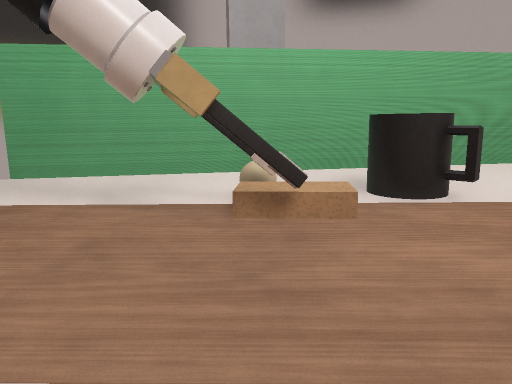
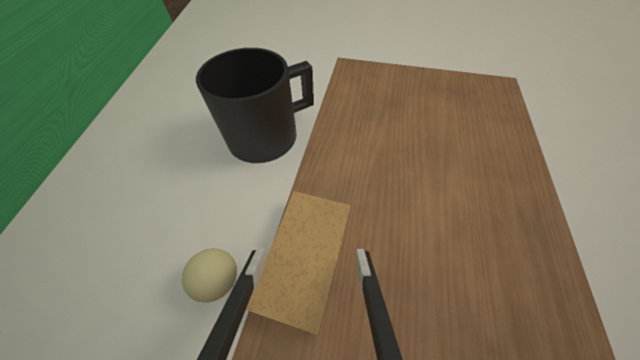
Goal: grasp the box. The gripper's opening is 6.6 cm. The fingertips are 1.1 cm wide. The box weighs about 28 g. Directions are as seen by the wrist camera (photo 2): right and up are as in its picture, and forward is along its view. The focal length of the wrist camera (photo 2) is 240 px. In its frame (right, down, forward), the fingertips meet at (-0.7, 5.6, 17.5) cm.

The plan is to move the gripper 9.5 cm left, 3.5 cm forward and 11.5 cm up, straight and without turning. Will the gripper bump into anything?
Yes.

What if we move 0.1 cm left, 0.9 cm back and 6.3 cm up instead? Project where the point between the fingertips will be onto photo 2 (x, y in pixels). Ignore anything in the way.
(308, 169)
